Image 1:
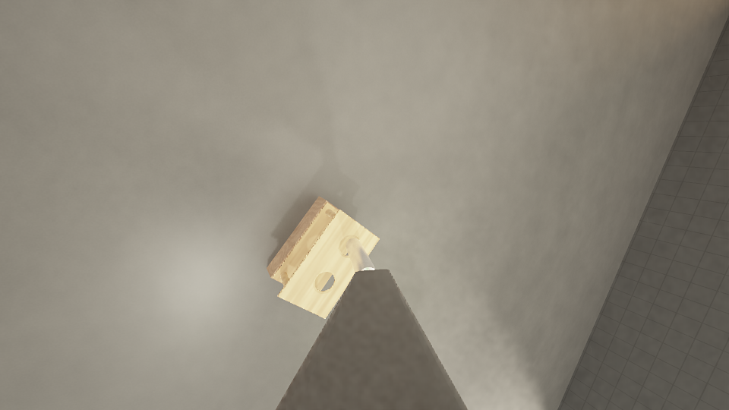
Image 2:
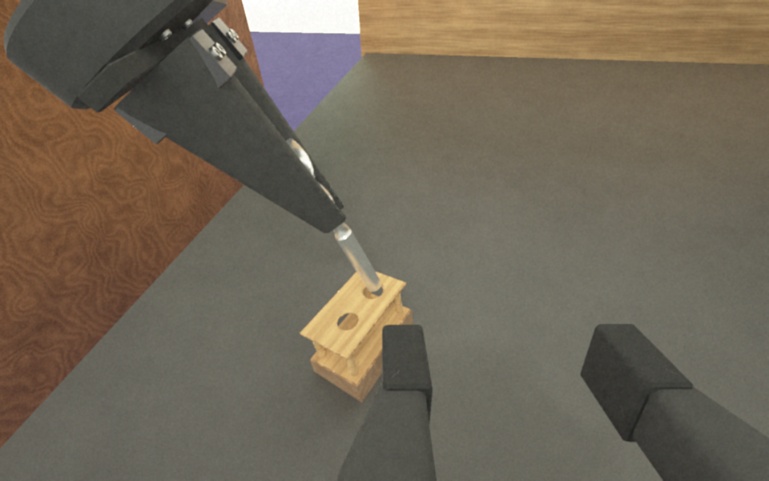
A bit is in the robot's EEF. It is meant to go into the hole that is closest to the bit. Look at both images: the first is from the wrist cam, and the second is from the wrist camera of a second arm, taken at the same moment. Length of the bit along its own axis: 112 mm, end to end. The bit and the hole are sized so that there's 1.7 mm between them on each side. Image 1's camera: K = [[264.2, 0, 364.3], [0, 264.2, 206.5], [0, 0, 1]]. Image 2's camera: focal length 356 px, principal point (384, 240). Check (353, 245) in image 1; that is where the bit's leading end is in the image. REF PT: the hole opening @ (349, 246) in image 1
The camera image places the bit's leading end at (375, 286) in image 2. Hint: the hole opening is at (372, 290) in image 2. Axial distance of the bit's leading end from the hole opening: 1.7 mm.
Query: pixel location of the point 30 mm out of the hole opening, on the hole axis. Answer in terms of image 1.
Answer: (369, 262)
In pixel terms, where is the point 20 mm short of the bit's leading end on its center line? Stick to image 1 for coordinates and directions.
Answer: (358, 255)
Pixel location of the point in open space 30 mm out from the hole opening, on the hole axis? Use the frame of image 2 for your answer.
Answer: (365, 257)
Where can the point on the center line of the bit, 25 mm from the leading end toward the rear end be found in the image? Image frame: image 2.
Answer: (359, 261)
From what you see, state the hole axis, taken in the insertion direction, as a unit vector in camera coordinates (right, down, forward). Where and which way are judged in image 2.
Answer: [0.13, 0.77, 0.62]
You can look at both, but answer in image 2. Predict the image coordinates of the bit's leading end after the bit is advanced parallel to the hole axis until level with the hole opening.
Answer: (375, 288)
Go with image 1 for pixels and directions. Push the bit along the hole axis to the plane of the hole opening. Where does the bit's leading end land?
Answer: (352, 244)
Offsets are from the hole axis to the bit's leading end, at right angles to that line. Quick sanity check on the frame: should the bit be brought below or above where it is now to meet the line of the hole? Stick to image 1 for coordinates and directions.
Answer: Below
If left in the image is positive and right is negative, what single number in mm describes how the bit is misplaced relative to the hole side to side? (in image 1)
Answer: -1.8 mm
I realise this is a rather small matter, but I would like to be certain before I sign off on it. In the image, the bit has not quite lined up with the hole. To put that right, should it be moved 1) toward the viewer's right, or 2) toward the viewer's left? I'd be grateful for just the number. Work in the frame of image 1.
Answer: 2
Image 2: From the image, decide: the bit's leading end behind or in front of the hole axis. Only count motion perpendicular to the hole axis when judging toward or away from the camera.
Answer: Behind
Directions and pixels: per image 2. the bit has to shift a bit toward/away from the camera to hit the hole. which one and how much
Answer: toward, 1.2 mm
